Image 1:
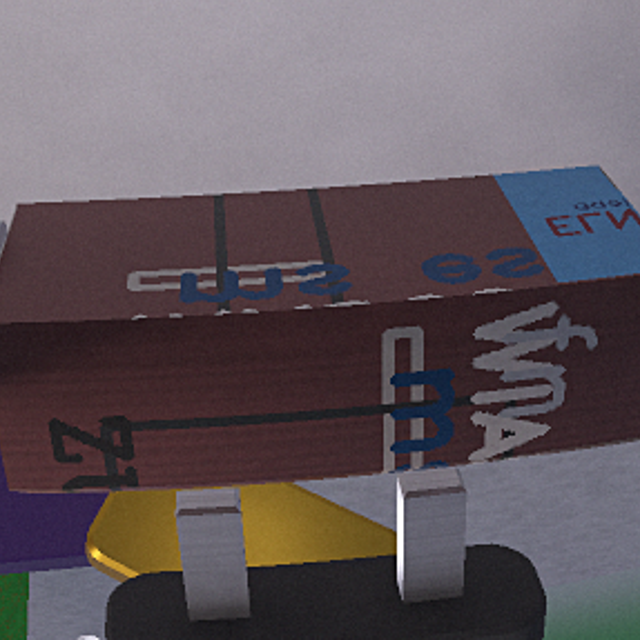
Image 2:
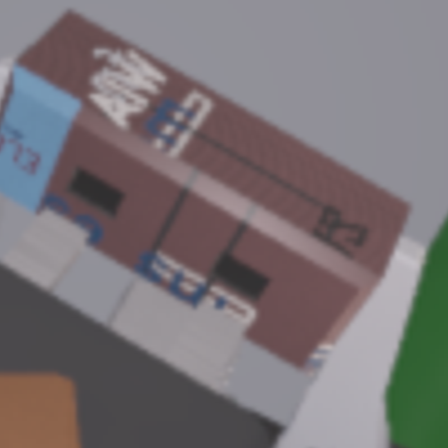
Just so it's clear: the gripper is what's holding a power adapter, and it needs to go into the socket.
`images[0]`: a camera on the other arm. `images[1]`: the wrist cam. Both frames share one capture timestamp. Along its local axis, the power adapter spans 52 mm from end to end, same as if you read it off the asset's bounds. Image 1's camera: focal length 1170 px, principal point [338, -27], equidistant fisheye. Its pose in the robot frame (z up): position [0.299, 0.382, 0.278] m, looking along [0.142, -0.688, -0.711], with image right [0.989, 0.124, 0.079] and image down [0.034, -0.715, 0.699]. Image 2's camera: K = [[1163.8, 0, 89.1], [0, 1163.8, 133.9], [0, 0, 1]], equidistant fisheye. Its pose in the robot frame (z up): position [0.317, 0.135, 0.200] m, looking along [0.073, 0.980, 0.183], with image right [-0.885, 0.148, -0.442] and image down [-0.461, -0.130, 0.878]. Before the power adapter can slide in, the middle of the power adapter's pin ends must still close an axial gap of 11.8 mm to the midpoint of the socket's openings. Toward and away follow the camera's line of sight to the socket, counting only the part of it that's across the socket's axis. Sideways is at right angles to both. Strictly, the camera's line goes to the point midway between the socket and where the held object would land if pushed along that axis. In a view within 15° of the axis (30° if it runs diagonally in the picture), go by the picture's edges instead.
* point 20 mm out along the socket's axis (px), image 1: [330, 573]
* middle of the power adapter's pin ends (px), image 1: [320, 490]
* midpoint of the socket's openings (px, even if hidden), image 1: [324, 415]
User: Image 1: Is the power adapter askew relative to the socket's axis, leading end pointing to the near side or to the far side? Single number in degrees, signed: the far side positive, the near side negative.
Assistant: 1
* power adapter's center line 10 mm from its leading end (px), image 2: [106, 326]
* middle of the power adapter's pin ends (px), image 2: [141, 273]
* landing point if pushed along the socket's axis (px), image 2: [178, 218]
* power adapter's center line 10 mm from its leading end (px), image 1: [323, 564]
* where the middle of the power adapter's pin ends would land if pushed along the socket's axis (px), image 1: [316, 393]
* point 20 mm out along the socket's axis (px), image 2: [101, 332]
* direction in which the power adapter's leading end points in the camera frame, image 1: [-0.03, -0.97, -0.22]
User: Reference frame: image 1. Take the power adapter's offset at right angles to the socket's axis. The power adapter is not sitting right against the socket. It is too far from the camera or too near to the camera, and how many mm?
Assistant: Too far from the camera, by 4 mm.
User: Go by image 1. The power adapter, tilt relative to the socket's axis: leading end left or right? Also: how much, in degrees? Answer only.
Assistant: 0°
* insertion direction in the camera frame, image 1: [-0.03, -0.97, -0.23]
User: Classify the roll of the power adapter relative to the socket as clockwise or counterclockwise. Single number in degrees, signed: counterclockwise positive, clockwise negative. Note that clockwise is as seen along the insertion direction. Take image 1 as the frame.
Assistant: 0
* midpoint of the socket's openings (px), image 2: [166, 234]
